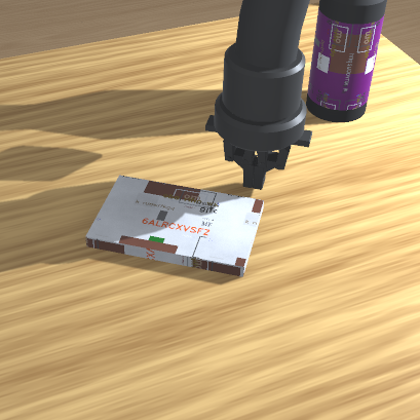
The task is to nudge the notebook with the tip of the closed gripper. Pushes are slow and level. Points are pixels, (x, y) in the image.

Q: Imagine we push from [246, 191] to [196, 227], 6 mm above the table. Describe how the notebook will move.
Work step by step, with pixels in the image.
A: In the image, it goes mostly left.
The center of mass is at [177, 222].
The push's line passes below the center of mass.
Pushing left, below the center of mass, turns it clockwise.
Answer: It slides, and turns clockwise by about 20° (seen from above).
